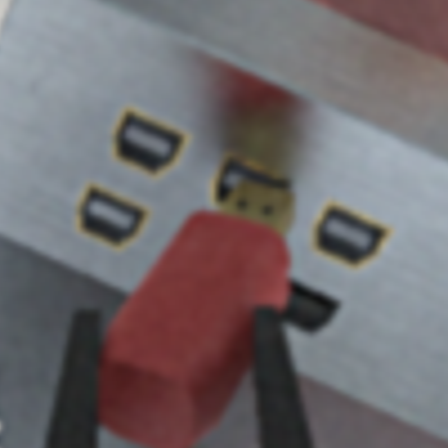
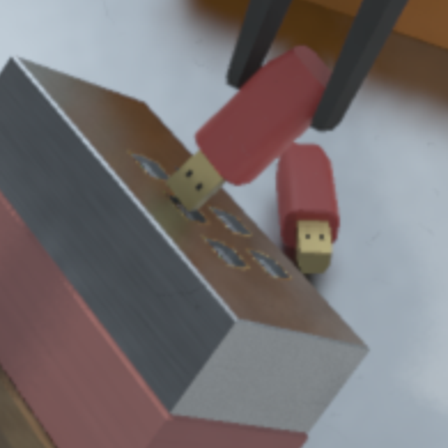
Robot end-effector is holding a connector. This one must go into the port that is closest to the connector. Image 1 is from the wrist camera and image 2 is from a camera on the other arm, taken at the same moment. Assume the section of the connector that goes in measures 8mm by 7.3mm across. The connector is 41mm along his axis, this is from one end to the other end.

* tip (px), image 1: [267, 208]
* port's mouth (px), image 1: [246, 190]
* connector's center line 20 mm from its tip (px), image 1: [213, 294]
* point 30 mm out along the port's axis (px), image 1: [210, 354]
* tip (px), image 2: [184, 195]
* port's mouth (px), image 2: [188, 209]
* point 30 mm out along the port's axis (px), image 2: [269, 95]
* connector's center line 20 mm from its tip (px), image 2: [247, 134]
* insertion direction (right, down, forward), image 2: [-0.57, 0.81, 0.15]
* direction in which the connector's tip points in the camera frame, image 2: [-0.68, 0.67, 0.30]
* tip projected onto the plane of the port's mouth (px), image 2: [180, 200]
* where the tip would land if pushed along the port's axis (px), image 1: [268, 202]

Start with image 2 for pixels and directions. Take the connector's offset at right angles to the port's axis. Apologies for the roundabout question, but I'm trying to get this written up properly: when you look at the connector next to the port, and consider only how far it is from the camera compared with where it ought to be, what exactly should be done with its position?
Move it closer to the camera

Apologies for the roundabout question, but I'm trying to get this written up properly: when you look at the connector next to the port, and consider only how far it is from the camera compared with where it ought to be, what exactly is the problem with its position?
It's too far from the camera

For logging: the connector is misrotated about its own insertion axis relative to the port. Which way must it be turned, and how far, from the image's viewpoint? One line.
clockwise 22.2 degrees

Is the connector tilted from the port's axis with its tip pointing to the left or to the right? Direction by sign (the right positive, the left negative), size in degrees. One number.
-9.9

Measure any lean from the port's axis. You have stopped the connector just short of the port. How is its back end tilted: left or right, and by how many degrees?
Right, 9.9°

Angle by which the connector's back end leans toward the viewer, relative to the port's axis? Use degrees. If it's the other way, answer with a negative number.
9.0

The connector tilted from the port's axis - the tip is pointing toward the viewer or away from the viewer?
away
